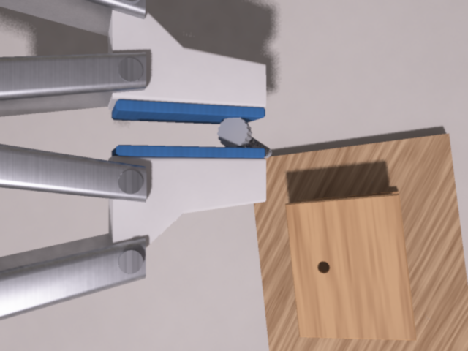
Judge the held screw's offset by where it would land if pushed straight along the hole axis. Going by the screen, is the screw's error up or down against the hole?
The error is up on the screen.
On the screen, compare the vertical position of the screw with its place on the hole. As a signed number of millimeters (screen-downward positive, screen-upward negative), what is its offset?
-36.1 mm
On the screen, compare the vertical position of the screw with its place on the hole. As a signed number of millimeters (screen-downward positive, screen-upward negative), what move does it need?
+36.1 mm
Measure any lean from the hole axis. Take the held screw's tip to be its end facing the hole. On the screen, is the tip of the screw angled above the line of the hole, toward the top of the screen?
No
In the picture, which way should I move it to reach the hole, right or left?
right
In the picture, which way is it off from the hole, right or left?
left
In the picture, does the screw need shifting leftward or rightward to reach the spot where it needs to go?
It needs shifting rightward.
